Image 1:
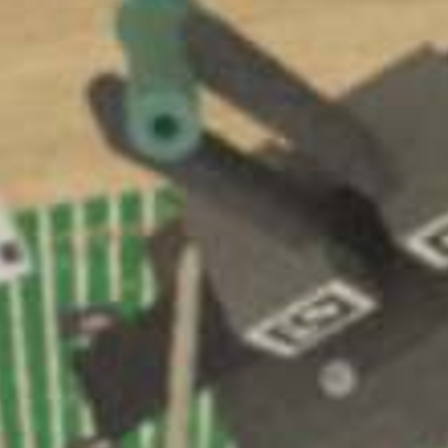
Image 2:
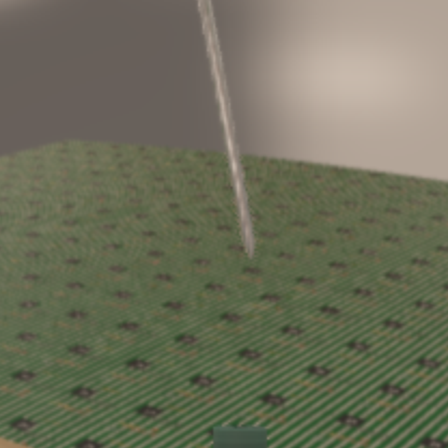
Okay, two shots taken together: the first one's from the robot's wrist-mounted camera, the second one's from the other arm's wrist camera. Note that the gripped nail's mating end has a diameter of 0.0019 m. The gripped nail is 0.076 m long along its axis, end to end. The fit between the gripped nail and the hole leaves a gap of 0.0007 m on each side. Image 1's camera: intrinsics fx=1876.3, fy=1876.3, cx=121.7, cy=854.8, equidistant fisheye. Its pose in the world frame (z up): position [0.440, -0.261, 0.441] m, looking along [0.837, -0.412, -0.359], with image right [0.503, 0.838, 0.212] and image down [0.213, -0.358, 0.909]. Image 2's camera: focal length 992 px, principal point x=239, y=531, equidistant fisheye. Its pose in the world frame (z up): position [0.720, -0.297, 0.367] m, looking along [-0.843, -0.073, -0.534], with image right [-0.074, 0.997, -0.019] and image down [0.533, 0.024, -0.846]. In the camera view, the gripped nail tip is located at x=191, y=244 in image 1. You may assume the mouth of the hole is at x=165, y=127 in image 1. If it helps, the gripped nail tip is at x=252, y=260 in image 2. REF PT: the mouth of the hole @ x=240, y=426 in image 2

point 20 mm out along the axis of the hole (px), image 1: x=169, y=218
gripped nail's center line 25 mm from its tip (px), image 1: x=178, y=434
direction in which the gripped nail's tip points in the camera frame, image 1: [0.07, -0.88, 0.48]
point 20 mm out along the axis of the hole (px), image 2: x=241, y=293
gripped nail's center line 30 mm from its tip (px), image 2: x=216, y=65
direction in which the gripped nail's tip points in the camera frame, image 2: [0.17, 0.94, 0.29]
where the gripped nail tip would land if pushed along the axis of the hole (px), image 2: x=250, y=427
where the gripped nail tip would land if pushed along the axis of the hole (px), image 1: x=183, y=129

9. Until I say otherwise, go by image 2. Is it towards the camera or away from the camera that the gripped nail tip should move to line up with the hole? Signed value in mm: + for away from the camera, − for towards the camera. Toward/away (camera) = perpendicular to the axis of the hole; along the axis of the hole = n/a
+1.3

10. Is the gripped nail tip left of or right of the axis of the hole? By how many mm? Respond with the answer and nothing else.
right, 1.5 mm

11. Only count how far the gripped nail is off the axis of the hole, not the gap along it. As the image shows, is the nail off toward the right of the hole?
Yes

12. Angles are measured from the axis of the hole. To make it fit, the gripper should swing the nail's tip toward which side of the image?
Left

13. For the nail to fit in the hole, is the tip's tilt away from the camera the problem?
Yes

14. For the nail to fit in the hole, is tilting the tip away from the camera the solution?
No

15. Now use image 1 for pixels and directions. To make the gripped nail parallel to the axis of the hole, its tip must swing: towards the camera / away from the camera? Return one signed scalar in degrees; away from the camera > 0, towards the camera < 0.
+12

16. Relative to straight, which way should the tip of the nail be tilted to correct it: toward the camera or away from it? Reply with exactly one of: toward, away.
away
